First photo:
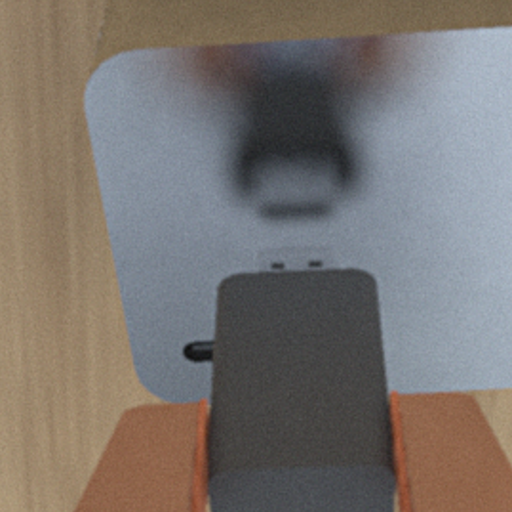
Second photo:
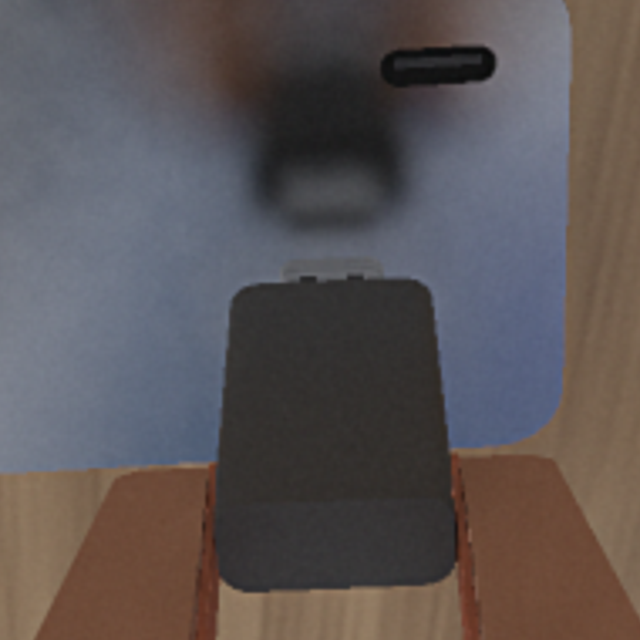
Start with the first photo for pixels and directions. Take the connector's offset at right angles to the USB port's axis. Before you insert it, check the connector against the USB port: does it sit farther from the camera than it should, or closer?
Closer

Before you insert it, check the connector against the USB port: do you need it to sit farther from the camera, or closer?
Farther

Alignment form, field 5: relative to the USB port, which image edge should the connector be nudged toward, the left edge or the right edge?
Left edge
